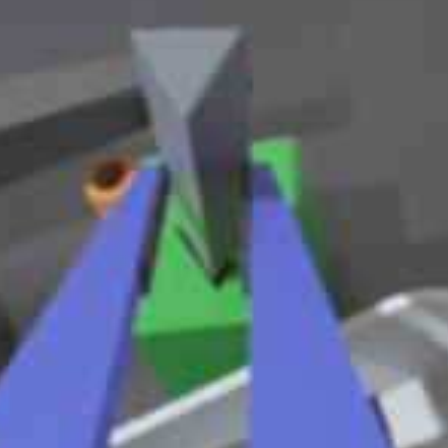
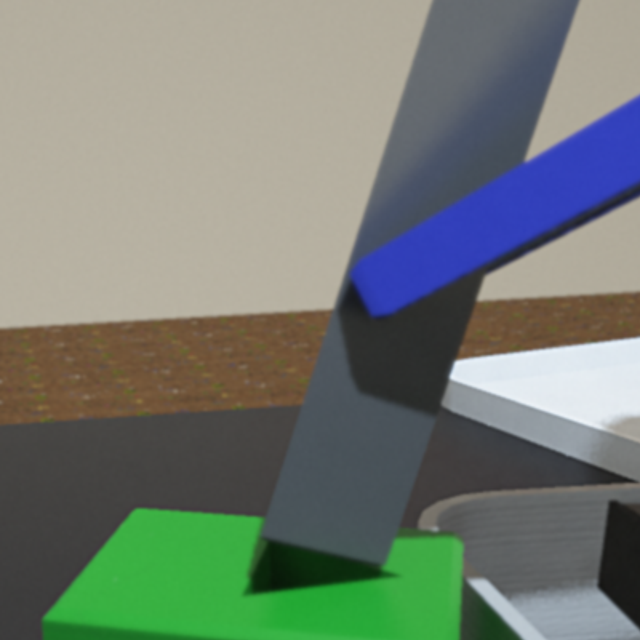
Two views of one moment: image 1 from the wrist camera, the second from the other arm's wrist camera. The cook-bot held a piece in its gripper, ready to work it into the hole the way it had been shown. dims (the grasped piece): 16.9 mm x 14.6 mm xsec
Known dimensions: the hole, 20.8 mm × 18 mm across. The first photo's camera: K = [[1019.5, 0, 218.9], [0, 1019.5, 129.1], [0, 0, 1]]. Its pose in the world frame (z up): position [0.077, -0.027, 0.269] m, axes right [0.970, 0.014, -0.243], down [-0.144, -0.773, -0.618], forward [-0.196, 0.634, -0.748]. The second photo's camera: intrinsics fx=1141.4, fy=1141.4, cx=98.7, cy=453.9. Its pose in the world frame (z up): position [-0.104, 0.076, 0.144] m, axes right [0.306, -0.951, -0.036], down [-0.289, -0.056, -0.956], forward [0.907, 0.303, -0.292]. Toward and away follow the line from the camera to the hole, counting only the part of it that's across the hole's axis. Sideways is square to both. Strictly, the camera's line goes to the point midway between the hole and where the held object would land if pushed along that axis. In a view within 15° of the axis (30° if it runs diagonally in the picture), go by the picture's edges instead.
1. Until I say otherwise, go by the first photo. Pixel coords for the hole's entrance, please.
(218, 244)
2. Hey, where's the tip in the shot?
(214, 237)
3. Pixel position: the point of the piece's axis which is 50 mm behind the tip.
(200, 145)
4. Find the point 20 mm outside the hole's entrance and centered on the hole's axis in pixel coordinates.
(194, 192)
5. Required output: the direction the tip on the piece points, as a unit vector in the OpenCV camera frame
[0.04, 0.41, 0.91]
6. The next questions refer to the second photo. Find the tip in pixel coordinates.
(307, 542)
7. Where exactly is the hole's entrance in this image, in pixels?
(304, 567)
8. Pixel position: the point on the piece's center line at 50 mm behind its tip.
(439, 142)
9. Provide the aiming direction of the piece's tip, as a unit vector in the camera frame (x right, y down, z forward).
[-0.27, 0.95, 0.18]
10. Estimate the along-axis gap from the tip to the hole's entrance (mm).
3.4 mm
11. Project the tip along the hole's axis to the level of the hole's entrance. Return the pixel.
(307, 568)
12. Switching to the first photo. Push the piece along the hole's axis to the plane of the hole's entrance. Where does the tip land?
(218, 246)
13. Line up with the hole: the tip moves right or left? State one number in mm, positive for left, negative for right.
-0.1
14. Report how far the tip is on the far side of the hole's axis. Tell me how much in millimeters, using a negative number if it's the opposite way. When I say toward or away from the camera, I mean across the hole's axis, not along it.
-0.3
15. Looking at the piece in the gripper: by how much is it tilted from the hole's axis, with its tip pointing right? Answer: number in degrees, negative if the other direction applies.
-5.0
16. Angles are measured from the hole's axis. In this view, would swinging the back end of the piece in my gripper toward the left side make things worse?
No
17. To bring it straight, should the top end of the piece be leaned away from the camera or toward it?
Lean it 18.4 degrees away from the camera.
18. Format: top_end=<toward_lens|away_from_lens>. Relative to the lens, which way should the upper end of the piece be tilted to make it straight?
top_end=away_from_lens
